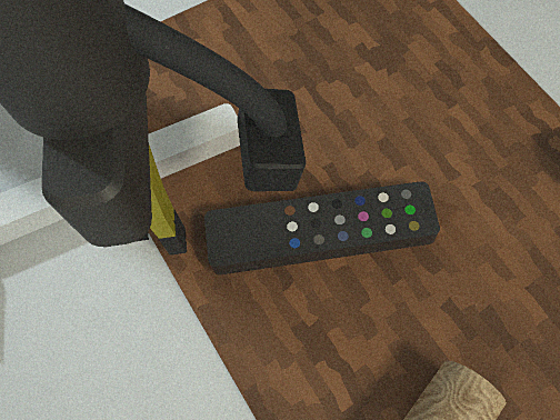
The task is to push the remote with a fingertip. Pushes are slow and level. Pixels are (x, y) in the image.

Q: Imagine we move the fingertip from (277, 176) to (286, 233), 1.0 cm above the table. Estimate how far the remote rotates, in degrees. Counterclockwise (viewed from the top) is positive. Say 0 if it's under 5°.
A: 21
